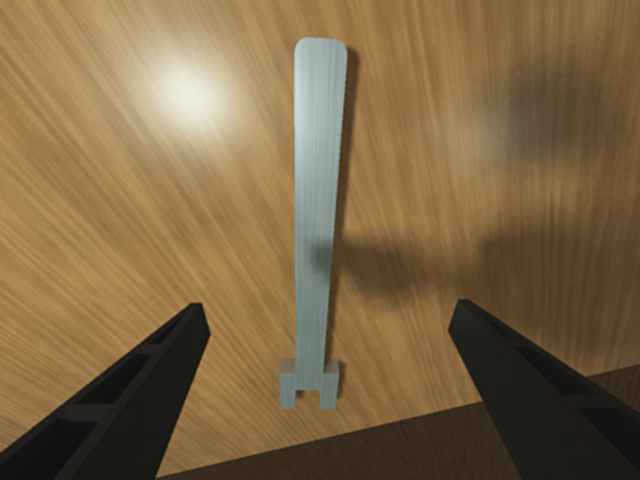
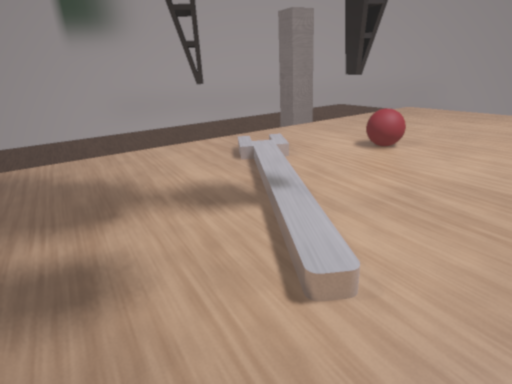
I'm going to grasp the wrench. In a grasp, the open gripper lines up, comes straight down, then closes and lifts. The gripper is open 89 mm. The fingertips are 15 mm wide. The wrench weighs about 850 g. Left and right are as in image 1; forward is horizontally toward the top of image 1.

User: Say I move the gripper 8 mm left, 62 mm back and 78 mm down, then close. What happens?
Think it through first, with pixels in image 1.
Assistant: Open fingertips: [253, 303] and [370, 301]
Their height above the table: 7 mm
Way in: clear.
The fingers overlap it by 7 mm from their tips.
Width at the pads: 23 mm
Once gripped, the pads press on it head-on.
Weight: about 850 g
Center of mass: [311, 301], 1 mm horizontally from the middle of where it's gripped
The pads can hold that.
Answer: It's held firmly, and lifts cleanly.

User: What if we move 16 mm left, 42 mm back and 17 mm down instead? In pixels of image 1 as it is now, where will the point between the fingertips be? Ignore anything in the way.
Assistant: [294, 355]

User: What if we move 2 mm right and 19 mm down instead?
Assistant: [333, 285]
